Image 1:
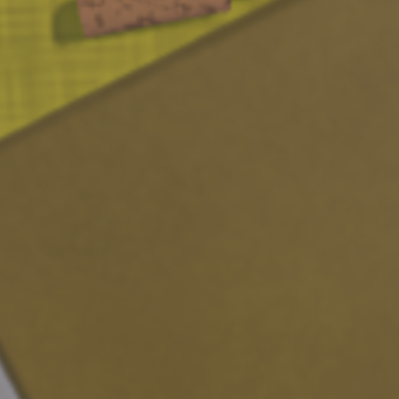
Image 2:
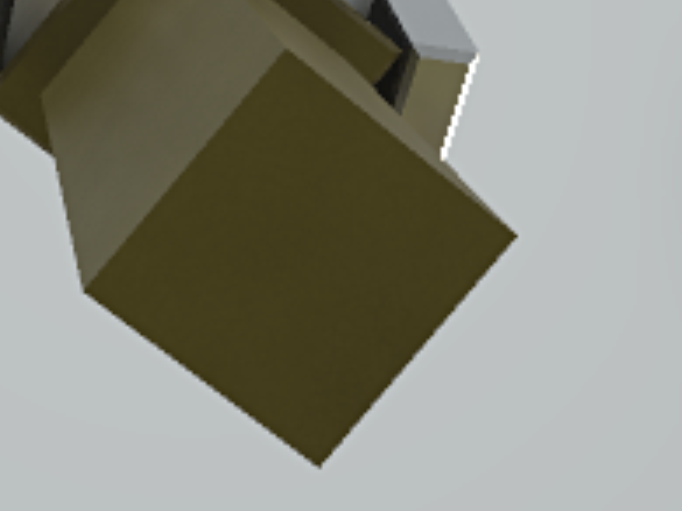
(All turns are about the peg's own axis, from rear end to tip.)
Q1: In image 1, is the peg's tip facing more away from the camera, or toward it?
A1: away
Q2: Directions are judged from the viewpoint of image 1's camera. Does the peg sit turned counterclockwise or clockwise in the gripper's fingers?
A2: counterclockwise
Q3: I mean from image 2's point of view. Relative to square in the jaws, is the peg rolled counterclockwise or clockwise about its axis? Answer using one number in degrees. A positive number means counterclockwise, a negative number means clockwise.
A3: -29
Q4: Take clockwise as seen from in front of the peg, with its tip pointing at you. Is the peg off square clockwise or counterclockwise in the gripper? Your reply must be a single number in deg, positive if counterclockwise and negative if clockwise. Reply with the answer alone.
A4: -29
